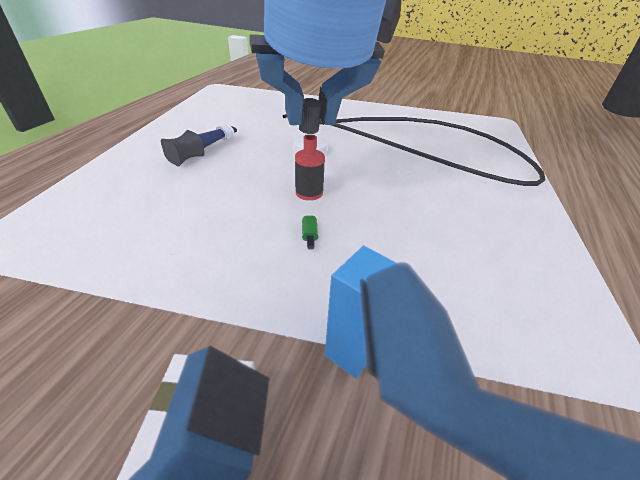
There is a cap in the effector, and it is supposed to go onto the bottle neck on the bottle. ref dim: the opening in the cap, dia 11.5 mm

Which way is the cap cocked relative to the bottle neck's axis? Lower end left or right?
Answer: Left
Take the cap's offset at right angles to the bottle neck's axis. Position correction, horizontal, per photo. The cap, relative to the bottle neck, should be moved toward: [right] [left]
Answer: Right
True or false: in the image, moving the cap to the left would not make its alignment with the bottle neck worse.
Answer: False
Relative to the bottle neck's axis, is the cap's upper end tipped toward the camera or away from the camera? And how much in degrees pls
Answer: 5 deg toward
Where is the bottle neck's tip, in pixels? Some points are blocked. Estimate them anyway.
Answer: (310, 137)
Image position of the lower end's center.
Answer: (308, 129)
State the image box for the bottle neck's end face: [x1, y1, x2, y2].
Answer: [303, 134, 317, 140]
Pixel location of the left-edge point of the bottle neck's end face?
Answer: (303, 136)
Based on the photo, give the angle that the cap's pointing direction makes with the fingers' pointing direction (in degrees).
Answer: 7
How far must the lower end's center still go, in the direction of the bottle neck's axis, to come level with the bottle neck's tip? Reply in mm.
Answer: 6 mm
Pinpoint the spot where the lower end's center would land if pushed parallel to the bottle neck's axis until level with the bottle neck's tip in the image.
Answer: (308, 135)
